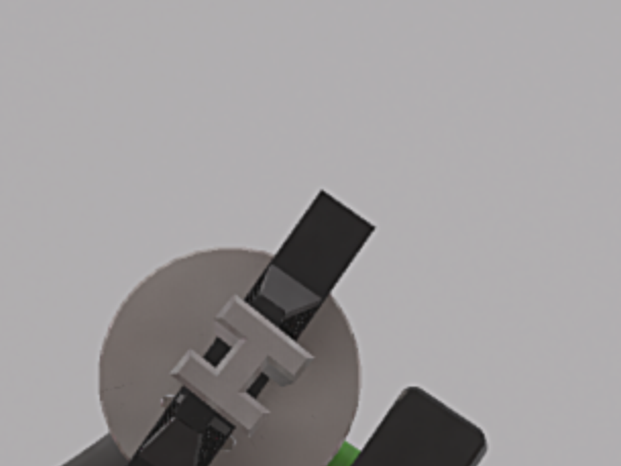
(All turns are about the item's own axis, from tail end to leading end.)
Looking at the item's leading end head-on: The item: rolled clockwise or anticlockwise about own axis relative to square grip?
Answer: Clockwise
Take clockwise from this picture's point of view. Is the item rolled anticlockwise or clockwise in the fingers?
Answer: Clockwise
